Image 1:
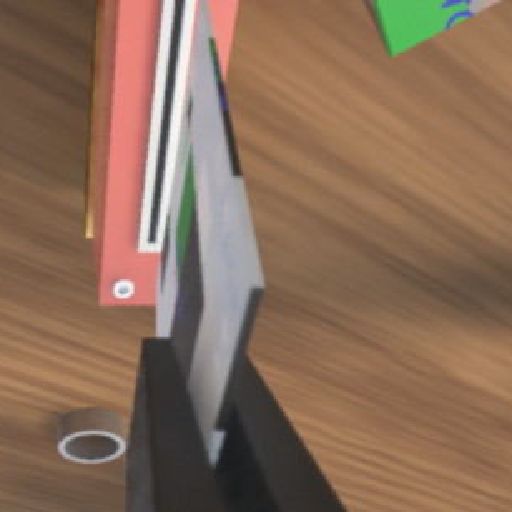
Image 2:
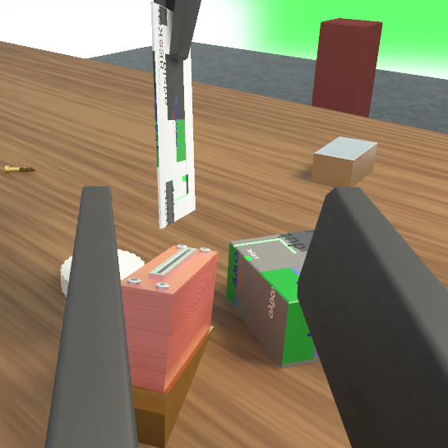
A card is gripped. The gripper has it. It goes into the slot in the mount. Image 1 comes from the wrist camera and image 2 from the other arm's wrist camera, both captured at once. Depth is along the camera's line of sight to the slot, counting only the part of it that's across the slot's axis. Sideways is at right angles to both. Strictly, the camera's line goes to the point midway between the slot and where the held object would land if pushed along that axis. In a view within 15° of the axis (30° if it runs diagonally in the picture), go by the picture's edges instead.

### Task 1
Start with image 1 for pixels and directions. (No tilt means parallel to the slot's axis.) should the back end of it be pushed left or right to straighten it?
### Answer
right
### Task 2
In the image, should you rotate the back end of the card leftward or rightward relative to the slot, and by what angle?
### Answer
Rightward, 6.8°
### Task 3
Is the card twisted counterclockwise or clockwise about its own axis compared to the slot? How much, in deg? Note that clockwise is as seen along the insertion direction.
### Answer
1.3° clockwise
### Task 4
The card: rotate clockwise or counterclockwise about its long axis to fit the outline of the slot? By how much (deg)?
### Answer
1.3° counterclockwise
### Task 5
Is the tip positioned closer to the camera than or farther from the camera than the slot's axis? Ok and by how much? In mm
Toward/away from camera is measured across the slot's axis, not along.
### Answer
0.3 mm closer
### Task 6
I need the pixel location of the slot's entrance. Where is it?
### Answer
[165, 124]
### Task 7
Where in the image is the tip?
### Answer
[178, 157]
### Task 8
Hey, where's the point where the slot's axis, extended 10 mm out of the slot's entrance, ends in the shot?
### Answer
[172, 143]
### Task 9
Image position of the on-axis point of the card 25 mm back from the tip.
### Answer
[180, 221]
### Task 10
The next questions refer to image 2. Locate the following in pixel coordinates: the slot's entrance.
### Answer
[175, 259]
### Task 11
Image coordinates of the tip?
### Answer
[179, 218]
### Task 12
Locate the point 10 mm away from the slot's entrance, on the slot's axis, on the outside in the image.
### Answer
[177, 237]
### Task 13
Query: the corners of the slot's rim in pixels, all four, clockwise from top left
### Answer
[155, 272], [187, 248], [191, 249], [160, 272]
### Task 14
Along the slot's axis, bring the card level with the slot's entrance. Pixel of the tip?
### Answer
[175, 259]
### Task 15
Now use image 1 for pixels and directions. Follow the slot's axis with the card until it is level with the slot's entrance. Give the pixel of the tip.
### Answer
[165, 123]
